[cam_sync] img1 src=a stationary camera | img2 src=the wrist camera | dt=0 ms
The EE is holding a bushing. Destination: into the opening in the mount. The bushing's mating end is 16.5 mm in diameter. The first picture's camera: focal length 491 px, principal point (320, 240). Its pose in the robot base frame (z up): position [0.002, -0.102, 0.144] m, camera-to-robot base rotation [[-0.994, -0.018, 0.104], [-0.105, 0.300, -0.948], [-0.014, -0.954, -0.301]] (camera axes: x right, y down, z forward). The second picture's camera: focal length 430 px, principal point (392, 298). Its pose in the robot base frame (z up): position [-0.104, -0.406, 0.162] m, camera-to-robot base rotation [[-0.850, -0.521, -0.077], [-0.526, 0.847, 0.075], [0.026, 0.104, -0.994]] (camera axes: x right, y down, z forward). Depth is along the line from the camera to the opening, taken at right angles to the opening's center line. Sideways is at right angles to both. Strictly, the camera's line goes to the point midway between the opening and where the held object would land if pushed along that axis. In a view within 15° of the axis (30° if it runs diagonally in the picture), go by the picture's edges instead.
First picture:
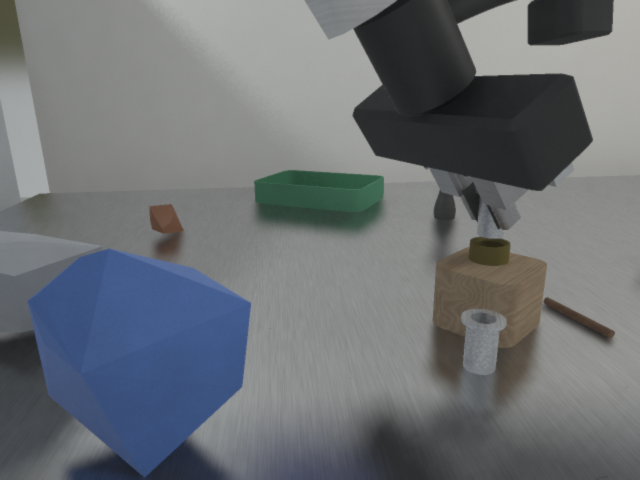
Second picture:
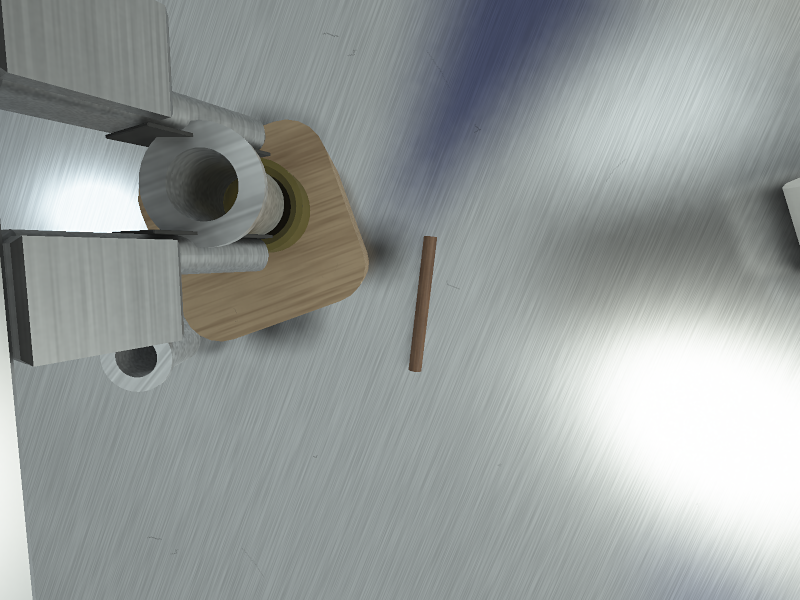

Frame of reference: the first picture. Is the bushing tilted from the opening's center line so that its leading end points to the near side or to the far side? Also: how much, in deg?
0 degrees
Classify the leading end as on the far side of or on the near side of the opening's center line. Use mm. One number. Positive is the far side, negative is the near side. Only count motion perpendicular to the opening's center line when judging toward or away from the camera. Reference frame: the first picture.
0.0
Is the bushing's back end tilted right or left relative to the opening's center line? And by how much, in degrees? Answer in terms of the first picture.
0 degrees
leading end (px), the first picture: (490, 234)
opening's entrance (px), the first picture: (490, 242)
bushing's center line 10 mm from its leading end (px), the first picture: (492, 218)
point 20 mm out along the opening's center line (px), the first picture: (493, 210)
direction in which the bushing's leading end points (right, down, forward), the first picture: [0.01, 0.95, 0.30]
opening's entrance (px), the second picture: (255, 205)
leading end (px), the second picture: (250, 203)
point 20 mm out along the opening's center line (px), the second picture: (227, 194)
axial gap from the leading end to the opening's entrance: 4.8 mm
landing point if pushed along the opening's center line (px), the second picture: (255, 205)
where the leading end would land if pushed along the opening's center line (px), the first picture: (490, 242)
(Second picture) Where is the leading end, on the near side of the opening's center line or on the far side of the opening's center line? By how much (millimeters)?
0.0 mm
